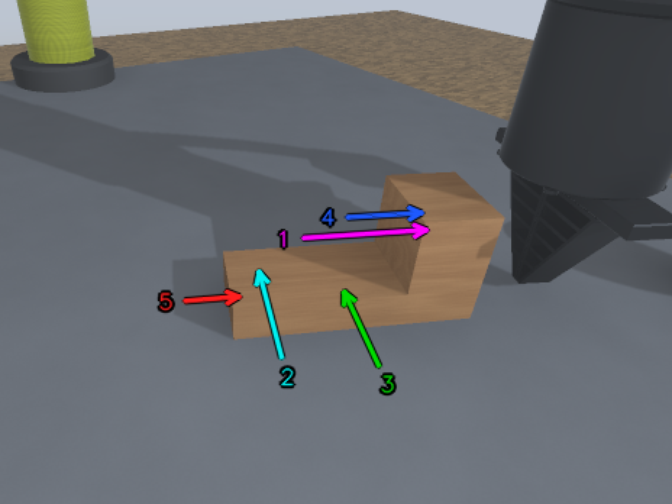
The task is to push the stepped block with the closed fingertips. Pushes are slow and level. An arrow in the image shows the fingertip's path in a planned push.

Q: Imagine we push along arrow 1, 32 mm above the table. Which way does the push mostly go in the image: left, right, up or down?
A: right

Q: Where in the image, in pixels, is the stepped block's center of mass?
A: (377, 263)

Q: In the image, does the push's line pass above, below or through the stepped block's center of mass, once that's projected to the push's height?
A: Through it

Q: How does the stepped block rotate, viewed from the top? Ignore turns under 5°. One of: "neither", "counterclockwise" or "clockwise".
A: neither
